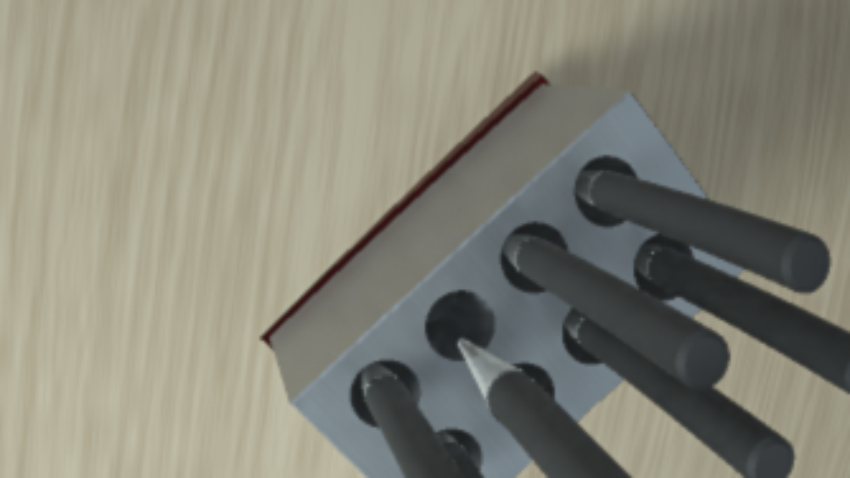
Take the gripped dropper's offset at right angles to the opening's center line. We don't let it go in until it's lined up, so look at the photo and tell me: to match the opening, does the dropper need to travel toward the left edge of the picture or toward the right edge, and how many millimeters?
Toward the right edge, 1.8 mm

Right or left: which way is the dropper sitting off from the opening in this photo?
left

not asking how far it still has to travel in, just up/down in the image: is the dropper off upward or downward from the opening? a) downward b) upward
a

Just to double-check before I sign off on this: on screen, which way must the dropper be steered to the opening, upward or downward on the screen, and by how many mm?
Upward, 1.6 mm

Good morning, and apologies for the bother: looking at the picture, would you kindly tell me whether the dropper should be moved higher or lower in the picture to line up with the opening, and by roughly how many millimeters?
Higher, by 1.6 mm
